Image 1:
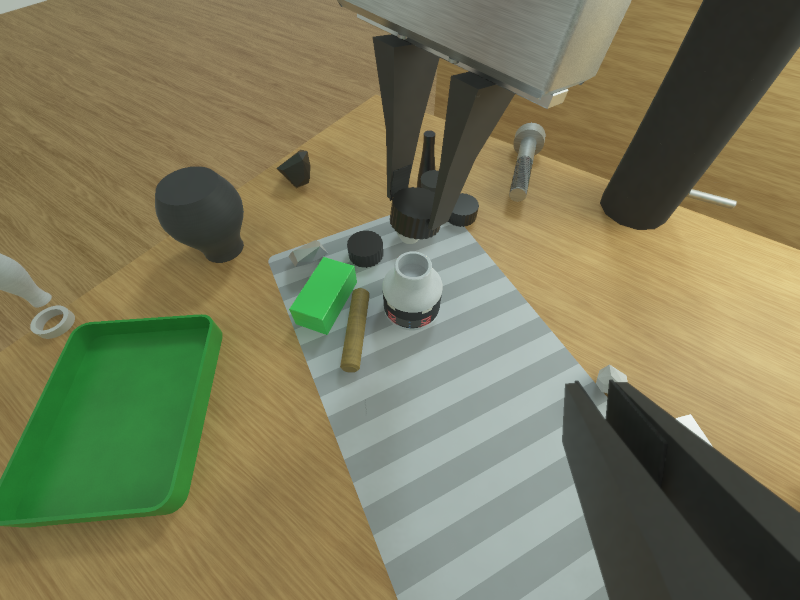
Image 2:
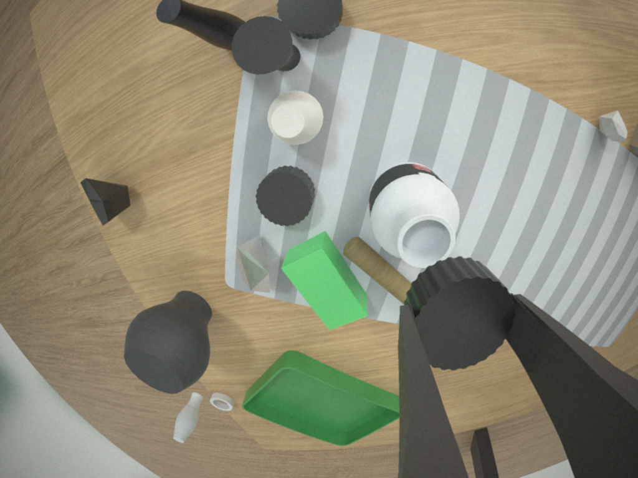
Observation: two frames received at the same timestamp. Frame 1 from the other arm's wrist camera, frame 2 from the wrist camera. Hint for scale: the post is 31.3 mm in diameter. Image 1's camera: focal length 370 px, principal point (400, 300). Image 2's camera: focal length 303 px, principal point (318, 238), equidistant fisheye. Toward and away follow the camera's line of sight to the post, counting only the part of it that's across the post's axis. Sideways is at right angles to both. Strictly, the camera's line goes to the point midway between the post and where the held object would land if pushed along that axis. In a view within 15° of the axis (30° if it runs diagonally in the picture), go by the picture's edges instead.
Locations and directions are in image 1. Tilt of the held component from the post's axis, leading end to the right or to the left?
left
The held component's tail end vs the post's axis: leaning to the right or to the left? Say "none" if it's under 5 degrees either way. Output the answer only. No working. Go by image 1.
right
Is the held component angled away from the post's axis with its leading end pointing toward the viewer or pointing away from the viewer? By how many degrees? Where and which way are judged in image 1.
toward, 6 degrees
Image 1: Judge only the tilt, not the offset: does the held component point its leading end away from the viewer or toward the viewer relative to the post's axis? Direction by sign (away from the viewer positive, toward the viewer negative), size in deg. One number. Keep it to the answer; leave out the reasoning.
-6
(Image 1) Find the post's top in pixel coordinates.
(413, 265)
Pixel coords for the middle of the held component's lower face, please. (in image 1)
(415, 222)
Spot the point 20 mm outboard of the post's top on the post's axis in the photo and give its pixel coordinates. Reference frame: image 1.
(413, 248)
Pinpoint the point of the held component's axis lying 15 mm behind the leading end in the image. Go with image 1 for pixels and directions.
(418, 205)
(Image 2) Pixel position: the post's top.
(426, 242)
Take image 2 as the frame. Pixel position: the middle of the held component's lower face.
(451, 302)
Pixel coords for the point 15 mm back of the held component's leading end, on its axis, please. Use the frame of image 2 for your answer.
(463, 324)
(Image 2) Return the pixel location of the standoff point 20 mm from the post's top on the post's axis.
(435, 263)
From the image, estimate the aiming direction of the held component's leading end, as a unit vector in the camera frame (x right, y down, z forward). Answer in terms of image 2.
[0.10, -0.31, 0.95]
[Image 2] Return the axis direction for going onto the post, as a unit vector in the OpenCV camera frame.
[0.10, -0.46, 0.88]
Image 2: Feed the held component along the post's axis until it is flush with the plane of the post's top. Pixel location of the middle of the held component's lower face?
(426, 242)
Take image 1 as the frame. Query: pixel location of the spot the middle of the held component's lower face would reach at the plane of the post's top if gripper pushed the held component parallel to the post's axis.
(413, 264)
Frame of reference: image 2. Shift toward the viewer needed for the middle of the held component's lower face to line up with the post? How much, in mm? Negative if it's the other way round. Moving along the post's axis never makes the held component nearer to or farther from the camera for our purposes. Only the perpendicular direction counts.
-0.2
